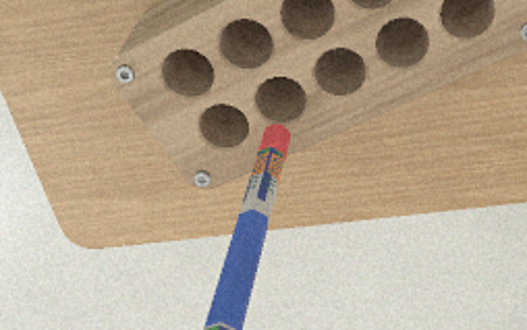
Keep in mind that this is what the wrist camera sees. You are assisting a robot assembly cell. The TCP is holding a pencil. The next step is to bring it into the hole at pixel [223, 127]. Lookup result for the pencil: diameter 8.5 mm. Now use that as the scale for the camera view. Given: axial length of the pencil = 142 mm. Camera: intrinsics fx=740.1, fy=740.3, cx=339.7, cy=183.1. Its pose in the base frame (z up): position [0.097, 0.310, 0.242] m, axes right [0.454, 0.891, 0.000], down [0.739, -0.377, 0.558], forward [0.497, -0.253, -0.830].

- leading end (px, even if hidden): (277, 134)
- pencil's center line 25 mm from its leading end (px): (265, 178)
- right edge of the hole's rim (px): (248, 132)
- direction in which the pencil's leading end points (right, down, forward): [0.07, -0.56, 0.83]
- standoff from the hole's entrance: 4 mm
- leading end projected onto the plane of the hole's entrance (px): (278, 127)
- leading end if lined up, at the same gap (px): (222, 134)
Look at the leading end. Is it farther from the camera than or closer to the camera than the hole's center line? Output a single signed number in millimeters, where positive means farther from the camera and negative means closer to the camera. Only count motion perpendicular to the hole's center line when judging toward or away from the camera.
-4
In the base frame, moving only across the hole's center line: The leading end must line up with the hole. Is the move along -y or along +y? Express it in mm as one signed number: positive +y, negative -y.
-15
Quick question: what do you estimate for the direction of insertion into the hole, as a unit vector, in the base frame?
[0.00, 0.00, -1.00]
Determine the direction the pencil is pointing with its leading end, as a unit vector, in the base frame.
[0.03, 0.06, -1.00]
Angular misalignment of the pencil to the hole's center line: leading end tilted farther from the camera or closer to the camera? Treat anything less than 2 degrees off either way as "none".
none
